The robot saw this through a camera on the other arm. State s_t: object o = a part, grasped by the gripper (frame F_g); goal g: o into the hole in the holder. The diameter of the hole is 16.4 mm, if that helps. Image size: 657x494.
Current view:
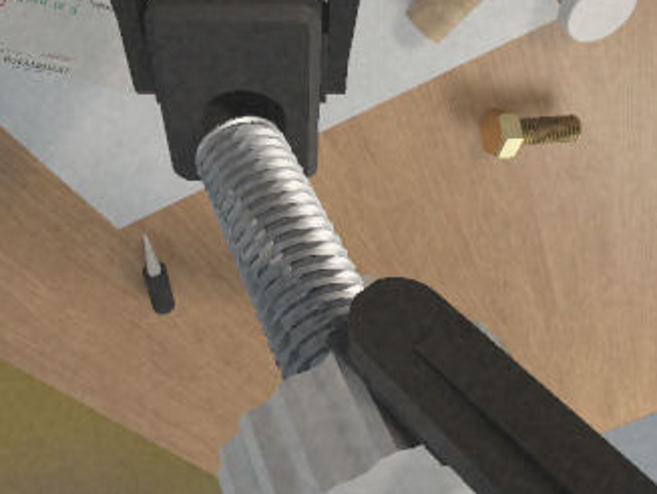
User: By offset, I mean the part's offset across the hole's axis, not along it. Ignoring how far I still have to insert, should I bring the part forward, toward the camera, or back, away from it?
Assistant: I should bring it back.

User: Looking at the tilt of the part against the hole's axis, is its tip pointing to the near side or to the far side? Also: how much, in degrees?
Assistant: 4° to the far side

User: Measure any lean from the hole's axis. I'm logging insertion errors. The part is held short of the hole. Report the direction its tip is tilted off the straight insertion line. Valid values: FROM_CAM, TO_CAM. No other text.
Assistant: FROM_CAM

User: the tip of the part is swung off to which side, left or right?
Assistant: left

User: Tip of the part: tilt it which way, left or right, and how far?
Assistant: 21° to the right

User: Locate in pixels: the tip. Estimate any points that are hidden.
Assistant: (238, 149)

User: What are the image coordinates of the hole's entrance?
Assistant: (243, 123)

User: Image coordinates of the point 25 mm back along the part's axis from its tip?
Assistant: (290, 259)

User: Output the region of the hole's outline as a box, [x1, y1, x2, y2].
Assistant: [200, 90, 287, 152]

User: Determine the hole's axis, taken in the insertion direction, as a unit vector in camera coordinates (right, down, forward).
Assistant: [0.00, -0.73, 0.68]

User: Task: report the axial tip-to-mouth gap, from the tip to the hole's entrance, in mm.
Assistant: 11

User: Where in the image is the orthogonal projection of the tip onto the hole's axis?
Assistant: (240, 168)

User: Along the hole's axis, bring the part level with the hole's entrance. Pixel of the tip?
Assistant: (242, 104)
